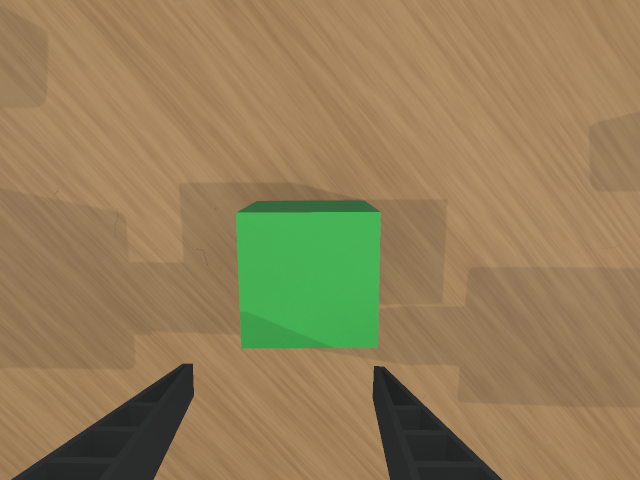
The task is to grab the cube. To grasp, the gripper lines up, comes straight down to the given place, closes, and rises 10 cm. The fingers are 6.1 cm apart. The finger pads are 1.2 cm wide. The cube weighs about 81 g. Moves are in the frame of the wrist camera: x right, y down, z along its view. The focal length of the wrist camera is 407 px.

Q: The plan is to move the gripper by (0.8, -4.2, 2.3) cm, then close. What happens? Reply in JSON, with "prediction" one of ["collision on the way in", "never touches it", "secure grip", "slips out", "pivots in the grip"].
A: {"prediction": "secure grip"}

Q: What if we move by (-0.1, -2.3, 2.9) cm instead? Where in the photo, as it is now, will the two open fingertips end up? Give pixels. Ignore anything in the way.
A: (213, 300) and (362, 302)

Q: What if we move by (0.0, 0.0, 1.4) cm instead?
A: (204, 367) and (368, 369)
